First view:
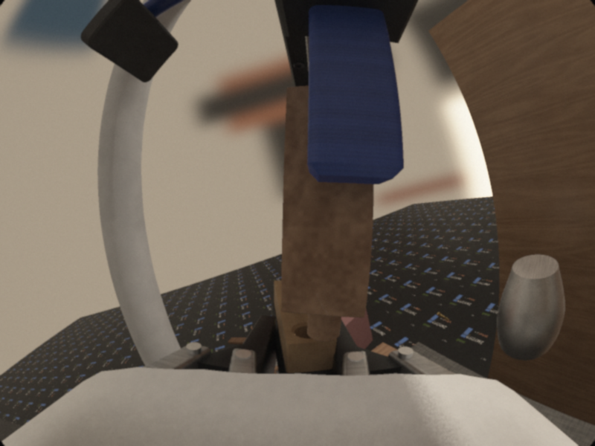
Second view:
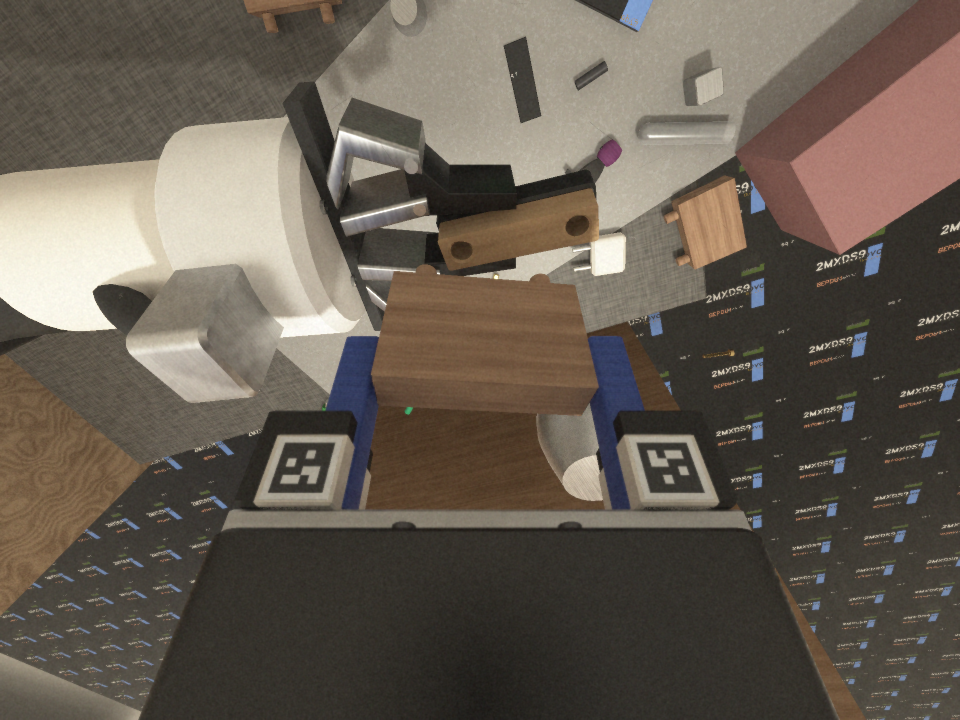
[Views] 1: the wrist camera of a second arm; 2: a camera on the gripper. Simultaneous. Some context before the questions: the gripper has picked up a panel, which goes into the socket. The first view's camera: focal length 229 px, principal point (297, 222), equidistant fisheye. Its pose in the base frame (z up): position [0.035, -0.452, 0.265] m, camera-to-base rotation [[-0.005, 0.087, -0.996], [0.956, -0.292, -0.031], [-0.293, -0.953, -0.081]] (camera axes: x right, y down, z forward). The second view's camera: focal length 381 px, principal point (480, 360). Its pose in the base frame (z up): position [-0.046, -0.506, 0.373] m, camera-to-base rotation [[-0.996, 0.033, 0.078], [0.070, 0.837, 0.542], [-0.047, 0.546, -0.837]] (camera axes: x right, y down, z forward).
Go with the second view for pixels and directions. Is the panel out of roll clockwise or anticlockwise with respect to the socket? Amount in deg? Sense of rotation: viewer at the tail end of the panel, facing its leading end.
20° clockwise
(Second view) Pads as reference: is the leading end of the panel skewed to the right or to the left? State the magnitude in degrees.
0°
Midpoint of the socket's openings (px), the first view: (296, 302)
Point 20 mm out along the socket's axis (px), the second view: (521, 274)
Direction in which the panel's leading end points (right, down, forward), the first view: [-0.02, 1.00, 0.06]
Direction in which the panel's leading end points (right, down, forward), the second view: [0.00, -0.78, 0.62]
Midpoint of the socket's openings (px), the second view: (517, 240)
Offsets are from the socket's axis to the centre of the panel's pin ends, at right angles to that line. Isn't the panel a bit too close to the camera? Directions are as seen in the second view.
No
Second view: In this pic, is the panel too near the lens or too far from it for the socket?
Too far
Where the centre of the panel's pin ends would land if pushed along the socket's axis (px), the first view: (327, 318)
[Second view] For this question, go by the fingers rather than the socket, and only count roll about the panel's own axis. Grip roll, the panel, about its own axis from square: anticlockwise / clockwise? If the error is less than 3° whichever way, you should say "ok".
Clockwise
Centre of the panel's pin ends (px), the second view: (483, 276)
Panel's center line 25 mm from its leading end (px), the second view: (483, 322)
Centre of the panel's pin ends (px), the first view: (328, 301)
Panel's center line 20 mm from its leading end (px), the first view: (331, 244)
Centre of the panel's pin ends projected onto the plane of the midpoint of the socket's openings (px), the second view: (483, 265)
